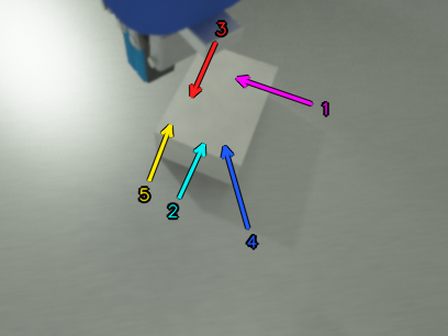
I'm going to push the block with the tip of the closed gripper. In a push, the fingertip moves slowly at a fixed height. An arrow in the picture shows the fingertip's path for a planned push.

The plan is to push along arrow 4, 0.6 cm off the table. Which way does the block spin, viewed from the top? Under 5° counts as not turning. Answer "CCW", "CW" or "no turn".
no turn
